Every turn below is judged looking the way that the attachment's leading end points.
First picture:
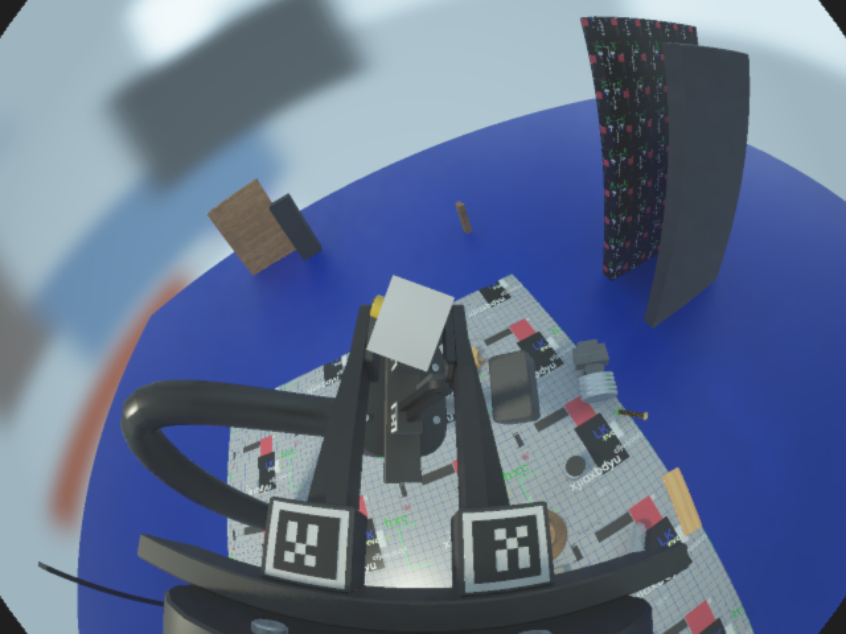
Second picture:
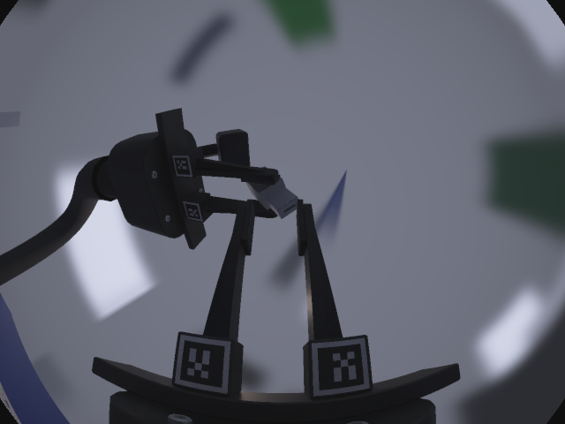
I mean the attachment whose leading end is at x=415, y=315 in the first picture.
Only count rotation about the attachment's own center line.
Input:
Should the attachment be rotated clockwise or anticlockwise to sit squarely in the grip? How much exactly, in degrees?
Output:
Anticlockwise, 20 deg
